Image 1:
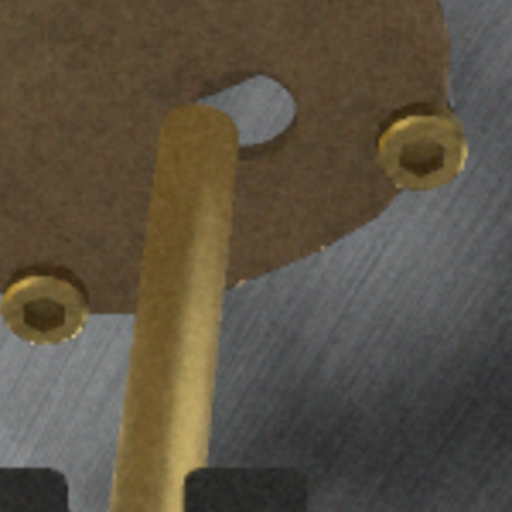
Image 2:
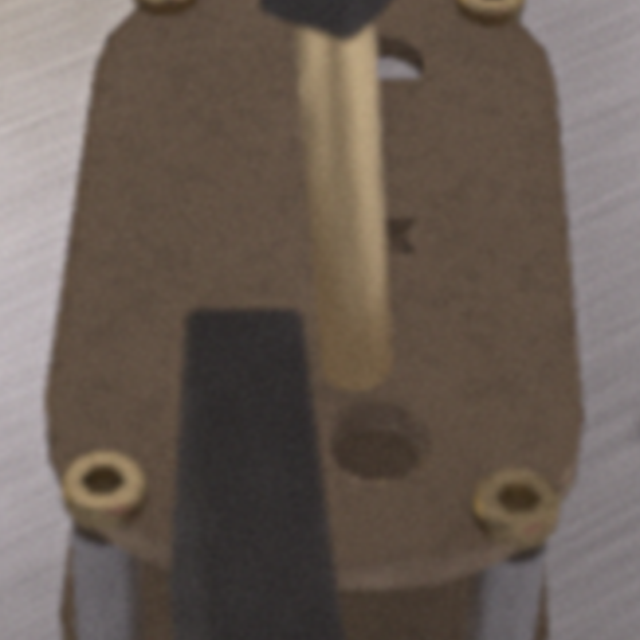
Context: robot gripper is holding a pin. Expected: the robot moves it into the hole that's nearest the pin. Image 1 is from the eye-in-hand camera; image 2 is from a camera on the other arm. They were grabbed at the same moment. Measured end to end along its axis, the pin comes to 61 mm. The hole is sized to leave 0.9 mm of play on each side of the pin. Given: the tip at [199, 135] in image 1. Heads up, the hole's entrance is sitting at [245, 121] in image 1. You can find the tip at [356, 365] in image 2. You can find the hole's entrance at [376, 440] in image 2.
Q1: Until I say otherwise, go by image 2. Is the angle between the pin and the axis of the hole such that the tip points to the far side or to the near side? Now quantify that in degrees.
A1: far side, 2°

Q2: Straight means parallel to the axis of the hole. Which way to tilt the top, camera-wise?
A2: Away from the camera.
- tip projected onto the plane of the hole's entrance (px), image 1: [200, 96]
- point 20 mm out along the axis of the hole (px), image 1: [247, 309]
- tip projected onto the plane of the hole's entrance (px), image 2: [354, 409]
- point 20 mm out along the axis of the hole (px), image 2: [391, 235]
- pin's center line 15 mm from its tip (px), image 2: [346, 211]
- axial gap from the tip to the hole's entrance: 0.46 cm

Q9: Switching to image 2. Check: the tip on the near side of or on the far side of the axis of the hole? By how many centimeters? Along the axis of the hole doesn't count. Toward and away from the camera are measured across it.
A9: far side, 0.31 cm

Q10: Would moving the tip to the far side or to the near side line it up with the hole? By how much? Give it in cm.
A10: near side, 0.31 cm

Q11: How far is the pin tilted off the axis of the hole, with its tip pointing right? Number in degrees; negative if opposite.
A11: +5

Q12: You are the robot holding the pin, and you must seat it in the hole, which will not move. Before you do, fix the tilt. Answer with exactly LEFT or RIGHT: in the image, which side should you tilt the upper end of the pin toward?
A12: RIGHT

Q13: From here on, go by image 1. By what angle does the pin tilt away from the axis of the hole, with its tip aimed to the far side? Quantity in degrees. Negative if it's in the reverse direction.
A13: -4

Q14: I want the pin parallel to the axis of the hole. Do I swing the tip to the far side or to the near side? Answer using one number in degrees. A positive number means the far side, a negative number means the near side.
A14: +4
